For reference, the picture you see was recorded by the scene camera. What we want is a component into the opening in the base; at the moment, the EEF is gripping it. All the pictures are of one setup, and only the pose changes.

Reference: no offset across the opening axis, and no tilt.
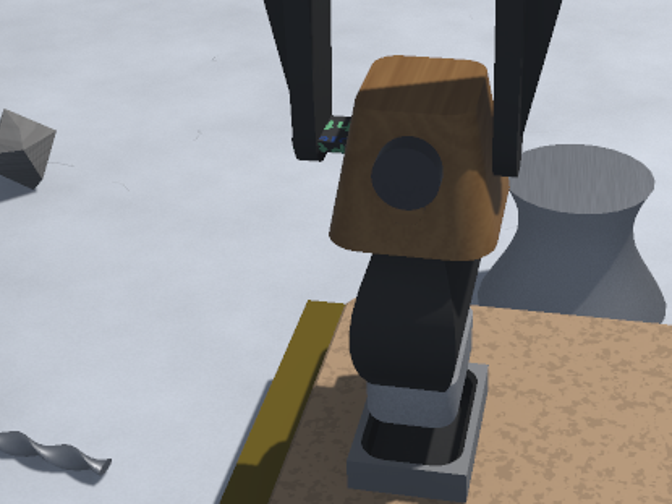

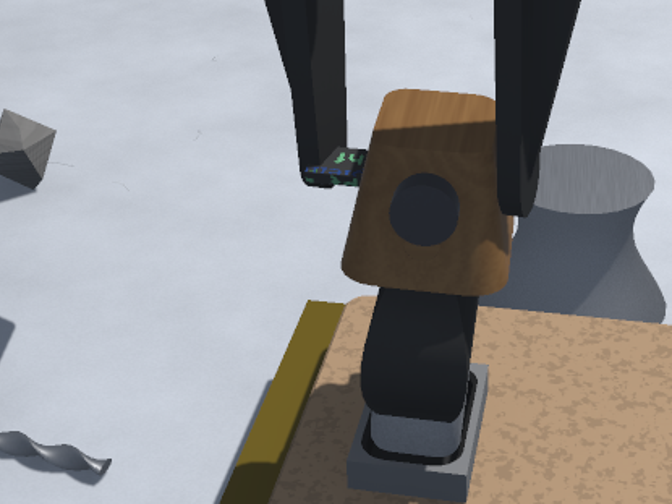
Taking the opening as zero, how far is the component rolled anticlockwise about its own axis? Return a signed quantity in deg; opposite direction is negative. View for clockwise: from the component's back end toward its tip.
3
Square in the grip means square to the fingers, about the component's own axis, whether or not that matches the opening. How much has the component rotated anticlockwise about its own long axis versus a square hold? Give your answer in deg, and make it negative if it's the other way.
12
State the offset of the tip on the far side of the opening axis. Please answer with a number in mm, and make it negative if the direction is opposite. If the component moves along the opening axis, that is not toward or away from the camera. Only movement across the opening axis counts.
0.0
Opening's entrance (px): [421, 410]
